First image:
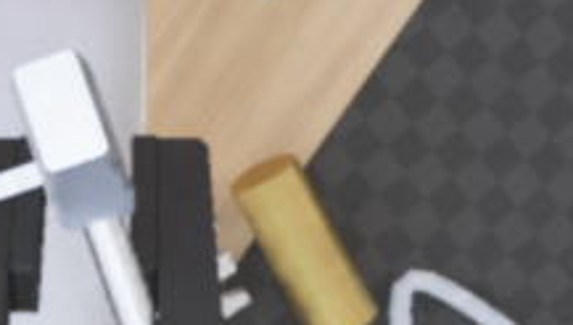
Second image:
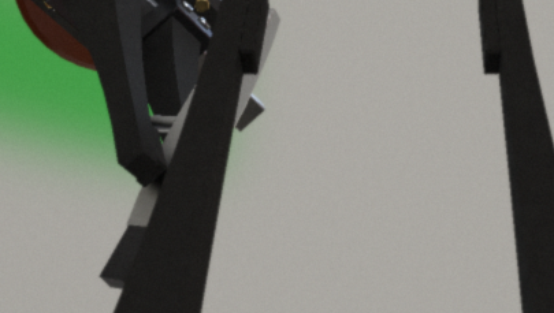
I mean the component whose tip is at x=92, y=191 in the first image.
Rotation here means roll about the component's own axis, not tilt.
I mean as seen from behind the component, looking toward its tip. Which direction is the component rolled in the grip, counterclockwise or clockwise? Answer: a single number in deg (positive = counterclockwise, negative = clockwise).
+19
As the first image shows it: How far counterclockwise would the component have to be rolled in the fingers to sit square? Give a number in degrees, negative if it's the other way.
-19
